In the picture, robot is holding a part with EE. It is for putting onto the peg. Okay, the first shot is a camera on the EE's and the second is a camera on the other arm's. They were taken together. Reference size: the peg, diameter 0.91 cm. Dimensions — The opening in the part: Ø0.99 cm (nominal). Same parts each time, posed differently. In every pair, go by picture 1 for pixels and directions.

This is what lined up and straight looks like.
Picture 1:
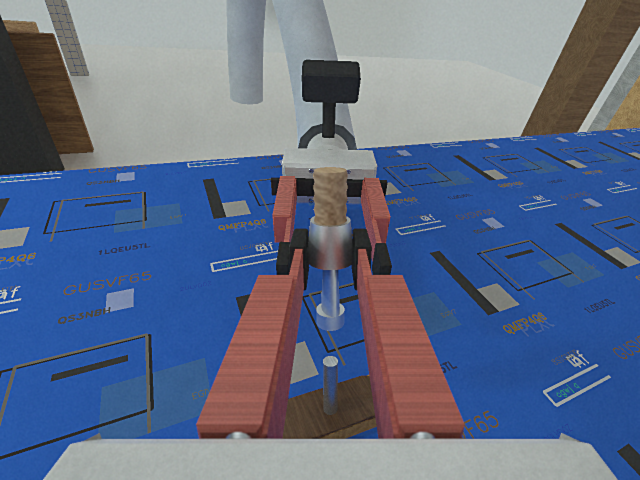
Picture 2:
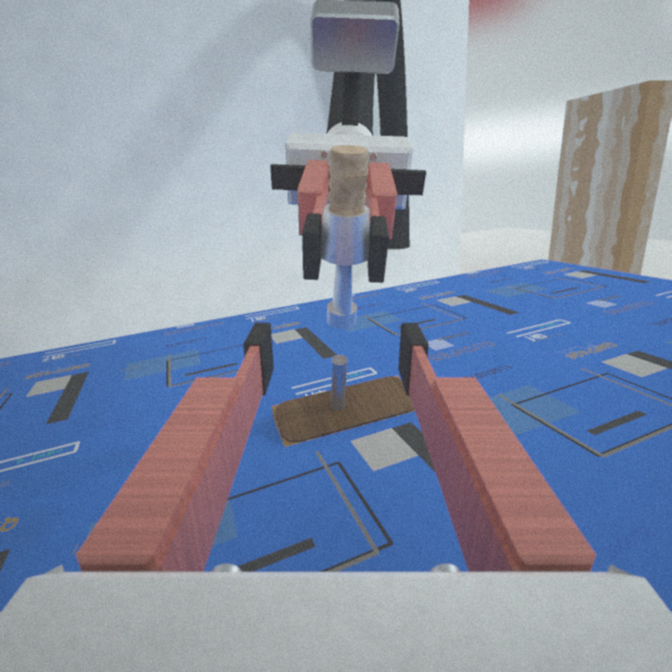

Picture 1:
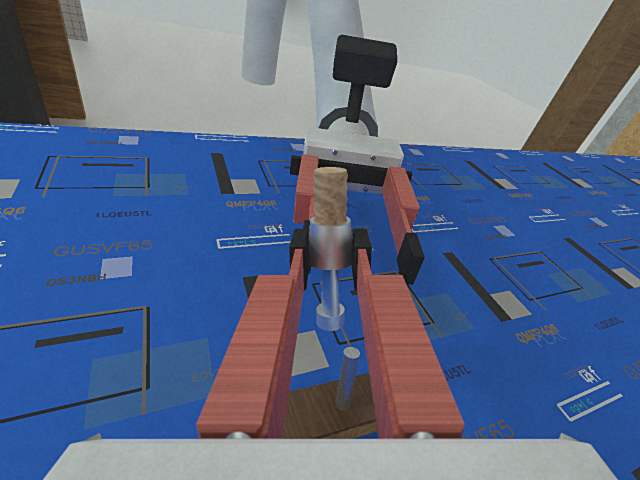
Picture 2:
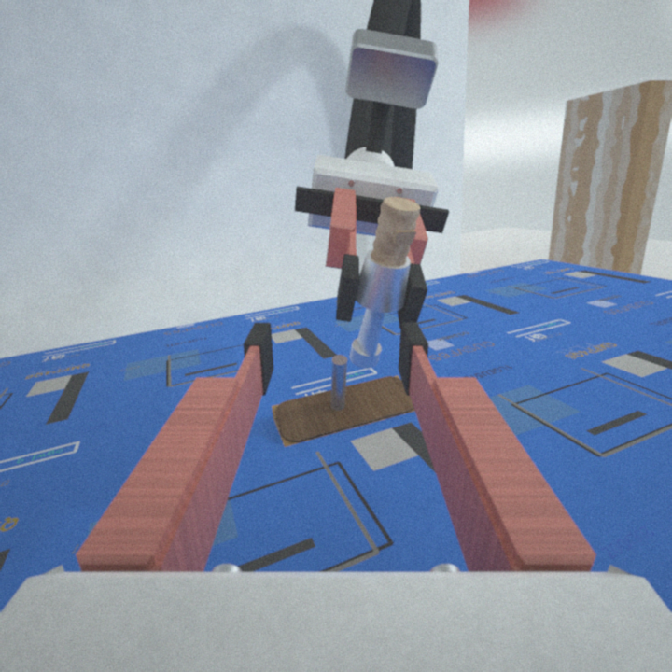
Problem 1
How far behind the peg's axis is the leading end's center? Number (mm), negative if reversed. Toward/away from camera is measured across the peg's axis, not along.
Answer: 9.0
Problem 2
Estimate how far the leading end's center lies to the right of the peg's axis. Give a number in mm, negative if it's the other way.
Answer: -14.4
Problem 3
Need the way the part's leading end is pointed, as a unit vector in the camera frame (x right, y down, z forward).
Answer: [0.00, 0.93, 0.38]
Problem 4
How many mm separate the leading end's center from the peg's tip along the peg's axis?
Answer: 10.7 mm

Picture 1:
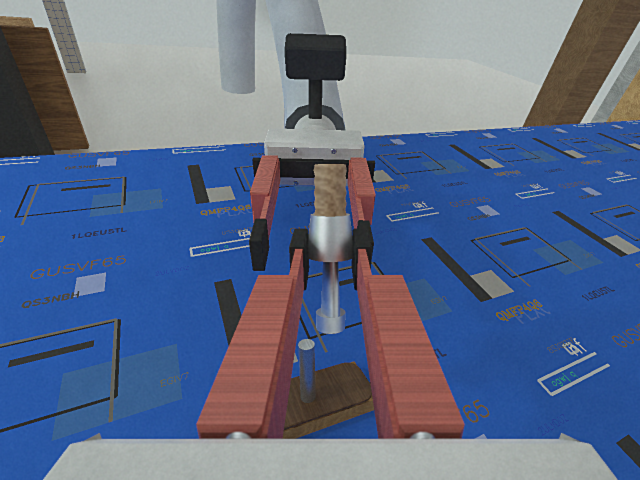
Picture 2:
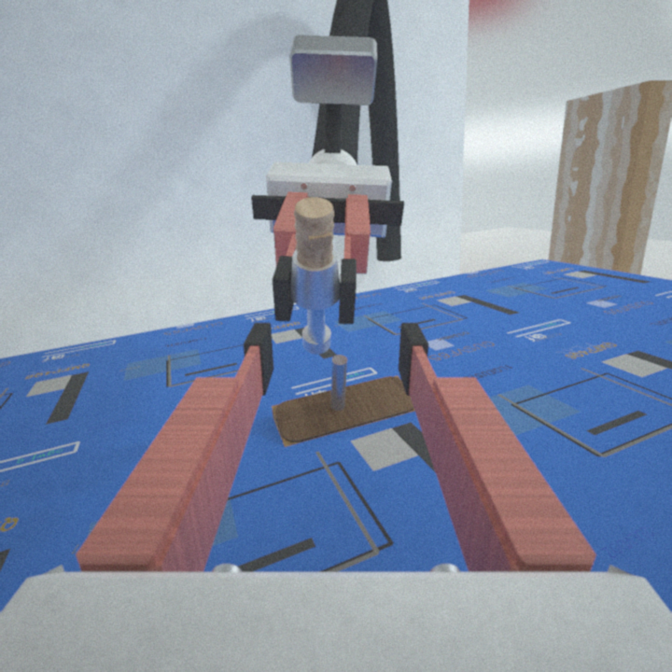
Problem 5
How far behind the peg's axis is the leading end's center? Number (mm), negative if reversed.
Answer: -0.7
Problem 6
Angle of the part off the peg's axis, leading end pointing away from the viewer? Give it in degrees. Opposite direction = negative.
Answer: -12
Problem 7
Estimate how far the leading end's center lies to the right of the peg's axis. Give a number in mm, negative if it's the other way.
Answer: 13.6
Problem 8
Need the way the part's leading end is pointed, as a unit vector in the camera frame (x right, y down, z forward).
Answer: [0.00, 0.98, 0.18]
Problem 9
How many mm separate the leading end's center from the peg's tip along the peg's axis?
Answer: 11.3 mm
